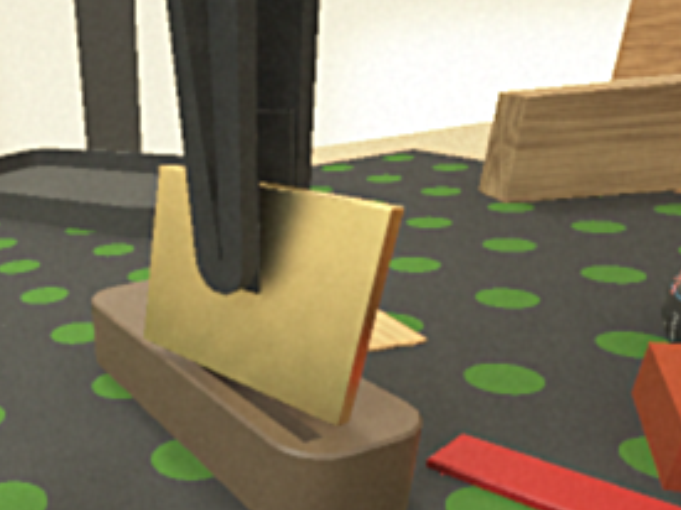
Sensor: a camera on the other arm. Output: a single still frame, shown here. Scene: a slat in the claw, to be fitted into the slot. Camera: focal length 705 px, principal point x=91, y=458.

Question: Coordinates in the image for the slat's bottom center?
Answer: x=233, y=376
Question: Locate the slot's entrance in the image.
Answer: x=233, y=382
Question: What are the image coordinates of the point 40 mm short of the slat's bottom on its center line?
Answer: x=262, y=201
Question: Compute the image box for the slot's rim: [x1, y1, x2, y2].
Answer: [166, 338, 323, 442]
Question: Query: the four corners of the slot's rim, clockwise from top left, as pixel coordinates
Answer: x=166, y=341, x=182, y=338, x=323, y=437, x=304, y=442
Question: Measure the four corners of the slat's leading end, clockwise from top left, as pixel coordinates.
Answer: x=143, y=339, x=155, y=336, x=349, y=423, x=336, y=427
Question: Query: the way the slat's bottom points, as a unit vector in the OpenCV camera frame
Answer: [-0.06, 0.88, 0.47]
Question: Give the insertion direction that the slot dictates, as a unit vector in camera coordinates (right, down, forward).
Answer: [0.09, 0.85, 0.52]
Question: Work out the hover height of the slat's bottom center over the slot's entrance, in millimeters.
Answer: 1.7 mm
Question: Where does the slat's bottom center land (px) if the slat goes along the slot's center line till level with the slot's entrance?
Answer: x=233, y=382
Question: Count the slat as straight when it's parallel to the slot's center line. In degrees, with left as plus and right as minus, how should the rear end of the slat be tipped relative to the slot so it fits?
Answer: +8°
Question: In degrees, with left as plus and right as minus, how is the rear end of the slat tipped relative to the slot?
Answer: -8°
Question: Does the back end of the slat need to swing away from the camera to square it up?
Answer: No
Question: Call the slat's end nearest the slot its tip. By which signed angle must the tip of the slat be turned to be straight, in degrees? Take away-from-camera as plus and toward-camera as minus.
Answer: +5°
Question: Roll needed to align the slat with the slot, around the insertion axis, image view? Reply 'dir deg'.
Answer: cw 15
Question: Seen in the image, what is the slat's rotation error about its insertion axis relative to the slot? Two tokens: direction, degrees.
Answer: anticlockwise 15
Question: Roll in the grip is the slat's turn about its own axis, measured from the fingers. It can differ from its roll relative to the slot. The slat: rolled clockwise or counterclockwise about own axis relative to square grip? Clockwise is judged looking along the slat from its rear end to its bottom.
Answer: Counterclockwise
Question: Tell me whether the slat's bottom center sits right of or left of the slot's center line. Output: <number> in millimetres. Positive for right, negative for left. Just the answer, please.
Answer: 0.0
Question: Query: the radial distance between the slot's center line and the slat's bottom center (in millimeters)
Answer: 0.1 mm
